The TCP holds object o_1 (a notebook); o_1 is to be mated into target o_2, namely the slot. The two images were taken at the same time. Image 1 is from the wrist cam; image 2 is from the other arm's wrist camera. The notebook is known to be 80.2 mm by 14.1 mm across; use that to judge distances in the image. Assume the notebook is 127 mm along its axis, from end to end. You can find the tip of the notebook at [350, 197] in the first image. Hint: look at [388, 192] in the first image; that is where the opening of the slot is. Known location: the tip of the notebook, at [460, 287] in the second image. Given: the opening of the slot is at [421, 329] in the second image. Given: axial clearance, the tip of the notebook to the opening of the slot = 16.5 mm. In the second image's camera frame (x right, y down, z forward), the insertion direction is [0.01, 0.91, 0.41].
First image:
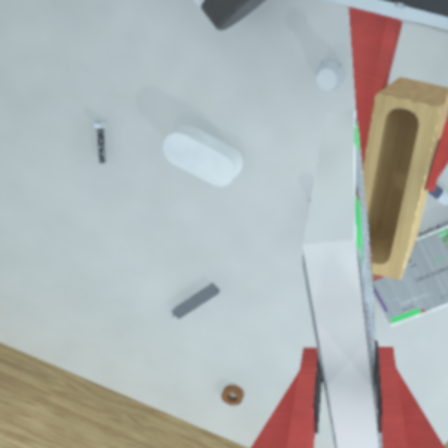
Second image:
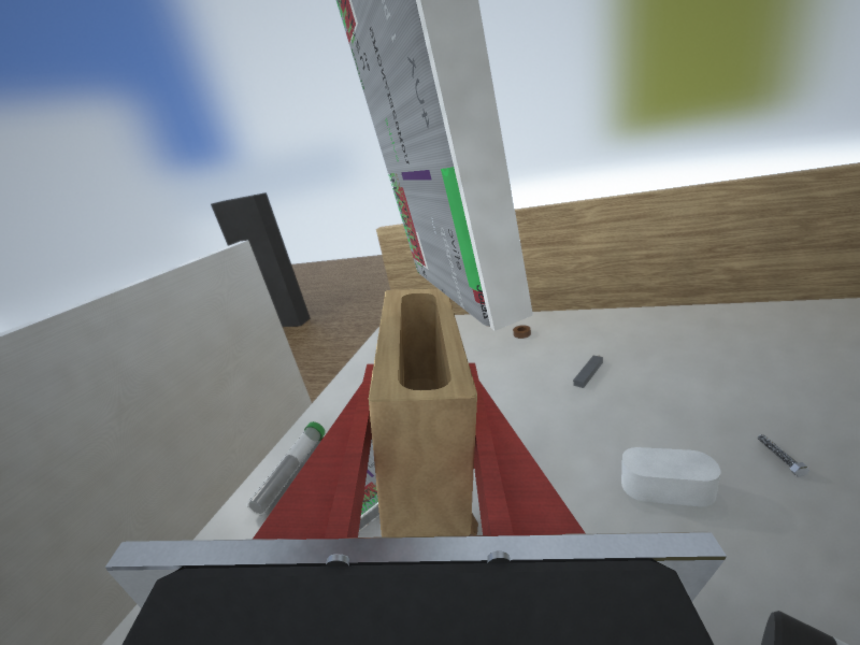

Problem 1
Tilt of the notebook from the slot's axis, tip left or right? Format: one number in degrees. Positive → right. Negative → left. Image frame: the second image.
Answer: 15

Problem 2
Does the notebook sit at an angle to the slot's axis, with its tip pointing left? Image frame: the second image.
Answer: No

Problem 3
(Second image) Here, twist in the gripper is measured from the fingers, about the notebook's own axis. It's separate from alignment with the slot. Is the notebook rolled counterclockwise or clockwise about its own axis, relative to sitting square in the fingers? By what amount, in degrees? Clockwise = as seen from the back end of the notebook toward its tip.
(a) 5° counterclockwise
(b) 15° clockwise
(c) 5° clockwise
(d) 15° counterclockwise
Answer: a

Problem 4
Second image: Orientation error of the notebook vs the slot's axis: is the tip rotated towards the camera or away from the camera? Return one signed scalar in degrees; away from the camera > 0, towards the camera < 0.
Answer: 1

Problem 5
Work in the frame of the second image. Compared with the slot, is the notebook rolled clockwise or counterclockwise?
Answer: Counterclockwise

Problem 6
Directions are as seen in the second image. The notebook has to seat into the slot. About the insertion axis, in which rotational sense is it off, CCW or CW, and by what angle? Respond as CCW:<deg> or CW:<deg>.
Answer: CCW:15

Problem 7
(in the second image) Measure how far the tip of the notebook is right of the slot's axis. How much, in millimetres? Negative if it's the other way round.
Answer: 15.1

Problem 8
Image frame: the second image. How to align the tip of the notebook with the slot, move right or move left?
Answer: Left
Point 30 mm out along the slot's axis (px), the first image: [374, 213]
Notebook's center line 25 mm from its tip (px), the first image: [349, 219]
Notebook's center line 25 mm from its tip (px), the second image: [443, 221]
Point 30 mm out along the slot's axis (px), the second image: [419, 253]
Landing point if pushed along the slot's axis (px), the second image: [459, 327]
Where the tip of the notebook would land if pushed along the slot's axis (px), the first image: [358, 186]

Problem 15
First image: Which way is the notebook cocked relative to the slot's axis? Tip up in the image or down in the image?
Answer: Up

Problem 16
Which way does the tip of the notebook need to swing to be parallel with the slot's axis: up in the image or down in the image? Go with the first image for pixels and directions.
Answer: Down
